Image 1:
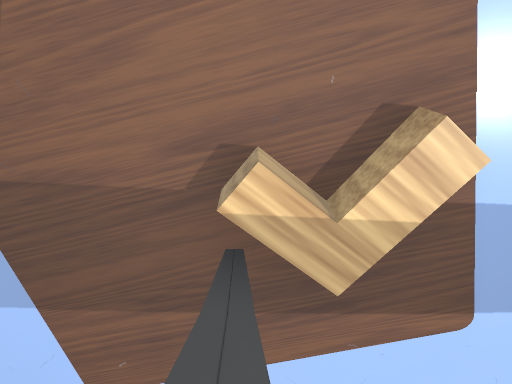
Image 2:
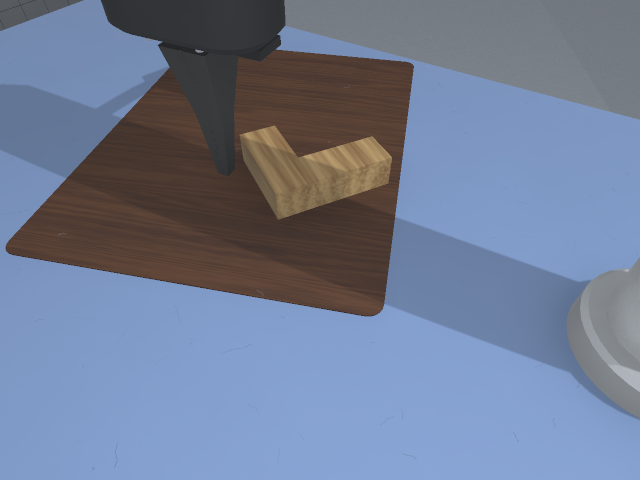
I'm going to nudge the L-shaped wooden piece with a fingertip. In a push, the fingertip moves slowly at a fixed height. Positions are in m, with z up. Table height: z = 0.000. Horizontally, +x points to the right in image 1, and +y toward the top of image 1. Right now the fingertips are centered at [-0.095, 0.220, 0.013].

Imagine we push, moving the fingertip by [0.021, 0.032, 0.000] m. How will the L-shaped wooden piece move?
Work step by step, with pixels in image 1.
The push goes from [234, 255] to [276, 198].
In image 1, it goes mostly up.
The center of mass is at [343, 204].
The push's line passes left of the center of mass.
Pushing up, left of the center of mass, turns it clockwise.
Answer: It slides, and turns clockwise by about 20° (seen from above).

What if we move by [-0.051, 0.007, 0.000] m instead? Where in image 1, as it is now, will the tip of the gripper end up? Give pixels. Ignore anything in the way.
[133, 242]

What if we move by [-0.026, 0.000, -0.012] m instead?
[187, 243]

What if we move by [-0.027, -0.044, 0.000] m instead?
[189, 320]
